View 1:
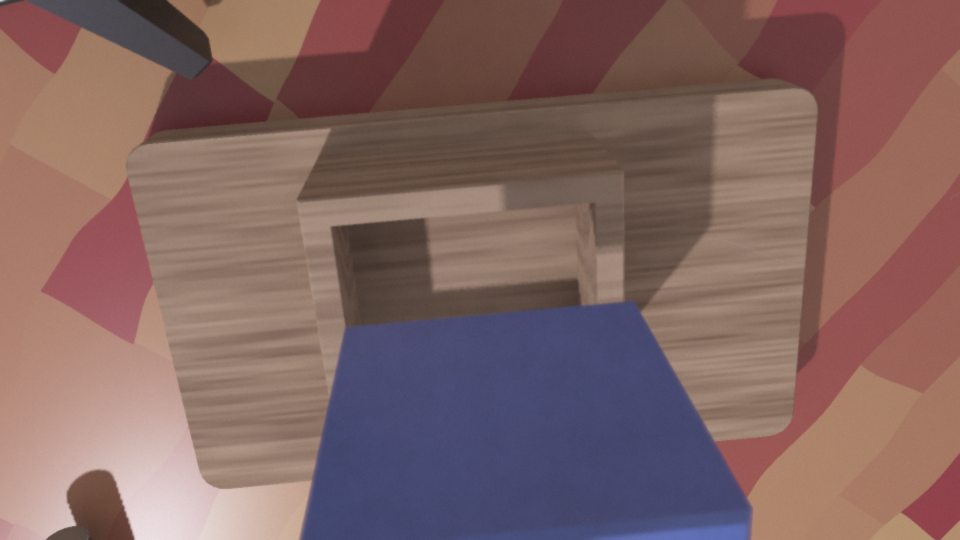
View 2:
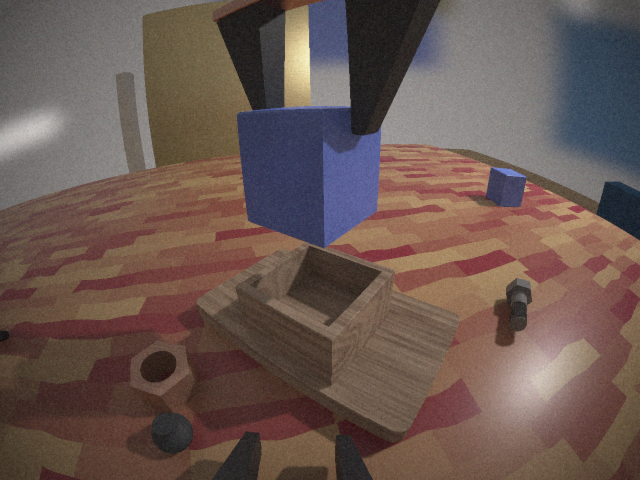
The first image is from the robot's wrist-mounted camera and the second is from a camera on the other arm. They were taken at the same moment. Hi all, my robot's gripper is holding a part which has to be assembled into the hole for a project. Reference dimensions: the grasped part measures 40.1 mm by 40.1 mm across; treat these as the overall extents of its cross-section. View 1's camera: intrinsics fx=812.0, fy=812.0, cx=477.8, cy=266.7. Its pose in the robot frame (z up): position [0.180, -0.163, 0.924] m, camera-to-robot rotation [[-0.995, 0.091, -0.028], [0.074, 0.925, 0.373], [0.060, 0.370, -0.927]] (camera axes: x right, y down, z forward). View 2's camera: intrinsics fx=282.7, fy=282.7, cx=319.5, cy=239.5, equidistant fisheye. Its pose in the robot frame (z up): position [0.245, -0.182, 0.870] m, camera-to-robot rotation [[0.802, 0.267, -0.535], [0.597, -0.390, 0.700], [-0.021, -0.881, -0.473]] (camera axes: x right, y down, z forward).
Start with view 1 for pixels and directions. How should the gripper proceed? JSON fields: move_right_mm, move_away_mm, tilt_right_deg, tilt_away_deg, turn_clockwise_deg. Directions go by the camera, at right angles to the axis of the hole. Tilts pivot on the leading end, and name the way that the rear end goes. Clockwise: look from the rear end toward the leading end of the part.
{"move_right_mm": -1.9, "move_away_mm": -1.6, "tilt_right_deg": 0, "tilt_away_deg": 0, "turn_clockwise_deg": 0}
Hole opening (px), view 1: (473, 333)
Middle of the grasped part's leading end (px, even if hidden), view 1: (499, 433)
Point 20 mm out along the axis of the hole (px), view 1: (480, 389)
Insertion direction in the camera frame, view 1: [-0.06, -0.37, 0.93]
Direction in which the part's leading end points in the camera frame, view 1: [-0.06, -0.37, 0.93]
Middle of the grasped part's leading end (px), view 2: (314, 217)
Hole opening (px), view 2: (317, 278)
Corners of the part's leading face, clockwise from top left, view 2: (251, 222), (307, 196), (374, 213), (323, 248)
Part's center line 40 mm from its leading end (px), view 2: (311, 122)
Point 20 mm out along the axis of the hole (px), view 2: (316, 241)
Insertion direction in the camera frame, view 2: [0.02, 0.88, 0.47]
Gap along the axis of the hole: 31 mm
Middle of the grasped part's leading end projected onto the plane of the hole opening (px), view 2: (316, 275)
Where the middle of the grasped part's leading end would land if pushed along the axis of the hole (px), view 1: (485, 340)
